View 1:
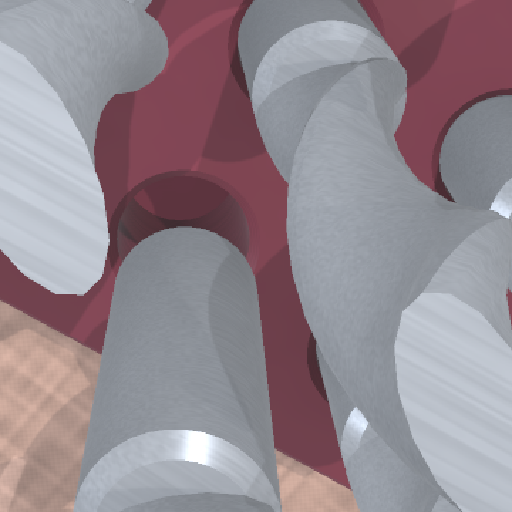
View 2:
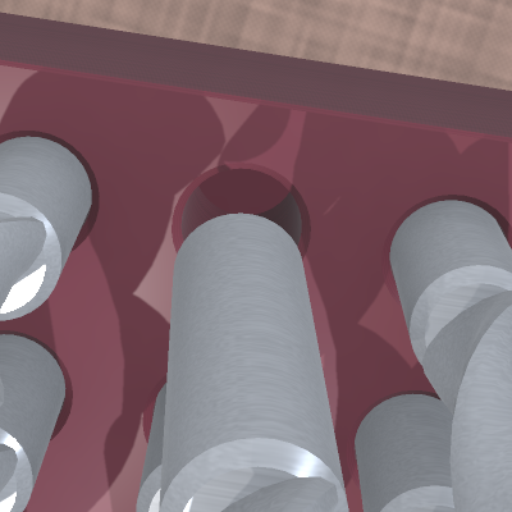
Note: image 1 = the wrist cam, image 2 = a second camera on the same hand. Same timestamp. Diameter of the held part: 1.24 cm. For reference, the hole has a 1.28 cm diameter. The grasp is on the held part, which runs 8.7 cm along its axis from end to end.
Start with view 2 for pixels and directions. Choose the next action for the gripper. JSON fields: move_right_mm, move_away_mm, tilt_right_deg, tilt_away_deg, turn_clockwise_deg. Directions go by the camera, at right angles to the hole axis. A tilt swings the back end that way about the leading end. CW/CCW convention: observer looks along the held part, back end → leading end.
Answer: {"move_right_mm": 0.0, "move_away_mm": 0.0, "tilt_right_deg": -3, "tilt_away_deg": -3, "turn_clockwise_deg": 0}
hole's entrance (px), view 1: x=183, y=243
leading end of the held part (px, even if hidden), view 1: x=185, y=291
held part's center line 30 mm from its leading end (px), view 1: x=179, y=462
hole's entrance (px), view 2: x=241, y=229
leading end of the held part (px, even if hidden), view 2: x=238, y=268
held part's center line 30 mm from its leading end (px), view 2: x=249, y=451
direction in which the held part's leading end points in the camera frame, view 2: [-0.05, -0.23, 0.97]
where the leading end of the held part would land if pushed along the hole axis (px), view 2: x=241, y=229
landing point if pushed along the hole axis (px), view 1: x=183, y=243
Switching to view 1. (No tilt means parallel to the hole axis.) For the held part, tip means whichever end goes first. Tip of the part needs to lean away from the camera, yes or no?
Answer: No
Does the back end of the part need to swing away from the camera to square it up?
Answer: Yes
